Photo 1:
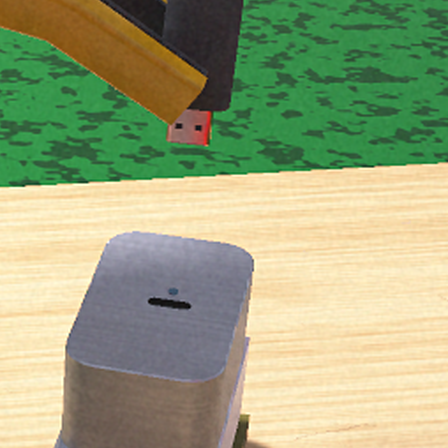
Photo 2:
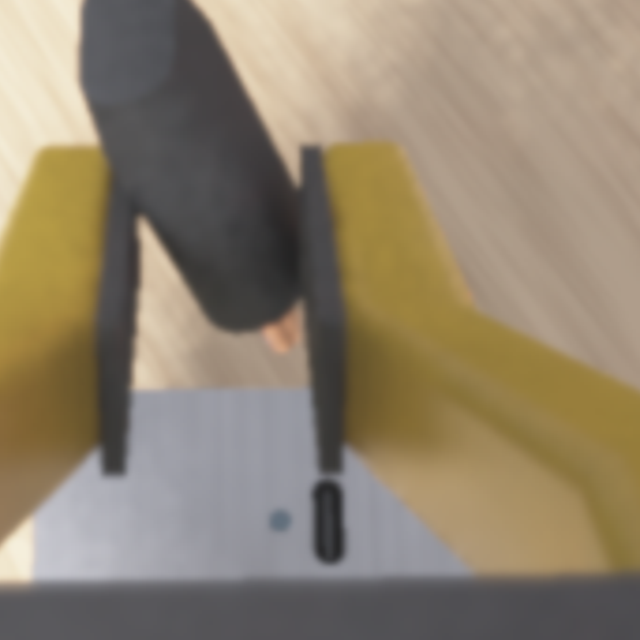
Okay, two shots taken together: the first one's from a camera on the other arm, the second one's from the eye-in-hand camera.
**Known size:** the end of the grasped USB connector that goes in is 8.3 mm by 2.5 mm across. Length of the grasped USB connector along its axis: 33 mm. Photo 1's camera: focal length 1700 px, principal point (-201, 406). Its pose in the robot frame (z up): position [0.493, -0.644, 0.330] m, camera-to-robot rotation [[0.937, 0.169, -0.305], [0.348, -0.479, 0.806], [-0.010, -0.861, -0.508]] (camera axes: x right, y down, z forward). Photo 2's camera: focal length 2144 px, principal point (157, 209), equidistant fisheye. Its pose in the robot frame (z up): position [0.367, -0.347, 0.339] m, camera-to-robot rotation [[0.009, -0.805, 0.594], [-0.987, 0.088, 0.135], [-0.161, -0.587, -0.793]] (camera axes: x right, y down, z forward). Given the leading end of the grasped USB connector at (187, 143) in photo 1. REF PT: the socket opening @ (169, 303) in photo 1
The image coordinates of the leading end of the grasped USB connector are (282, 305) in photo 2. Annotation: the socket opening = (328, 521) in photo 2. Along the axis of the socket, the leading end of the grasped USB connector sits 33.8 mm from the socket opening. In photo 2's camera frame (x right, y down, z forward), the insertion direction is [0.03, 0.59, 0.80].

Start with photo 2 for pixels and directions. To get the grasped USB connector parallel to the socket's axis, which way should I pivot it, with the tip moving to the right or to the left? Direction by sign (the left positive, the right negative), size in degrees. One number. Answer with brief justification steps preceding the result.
Tip at (282, 305)
30 mm back along its center line: (142, 58)
If it were straight, that would be at (290, 37)
The difference has a component of 148.2 px to the left
At about 15.95 px/mm, that's 148.2 / 15.95 = 9.3 mm
Its back end leans asin(9.3 / 30) = 18° that way, so its tip points to the right
Final answer: 18
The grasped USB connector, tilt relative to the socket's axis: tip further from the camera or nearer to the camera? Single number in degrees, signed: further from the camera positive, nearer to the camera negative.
2
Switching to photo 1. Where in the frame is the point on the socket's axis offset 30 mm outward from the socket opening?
(181, 172)
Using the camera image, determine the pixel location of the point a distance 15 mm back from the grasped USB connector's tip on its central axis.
(197, 63)
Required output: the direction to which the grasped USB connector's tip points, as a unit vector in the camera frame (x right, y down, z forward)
[-0.04, 0.94, 0.35]
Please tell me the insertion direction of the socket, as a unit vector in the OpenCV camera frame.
[0.06, 0.79, 0.61]
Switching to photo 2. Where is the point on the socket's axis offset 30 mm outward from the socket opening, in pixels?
(343, 332)
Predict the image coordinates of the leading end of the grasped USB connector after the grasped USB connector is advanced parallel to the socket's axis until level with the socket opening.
(275, 522)
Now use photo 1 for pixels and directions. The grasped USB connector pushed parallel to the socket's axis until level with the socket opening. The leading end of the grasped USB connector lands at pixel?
(173, 291)
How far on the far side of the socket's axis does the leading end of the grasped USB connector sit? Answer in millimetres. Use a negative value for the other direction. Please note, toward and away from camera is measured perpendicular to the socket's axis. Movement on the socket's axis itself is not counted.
4.6
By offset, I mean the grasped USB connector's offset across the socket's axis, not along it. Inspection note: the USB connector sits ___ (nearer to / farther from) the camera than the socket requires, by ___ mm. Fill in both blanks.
Farther from, 4.6 mm
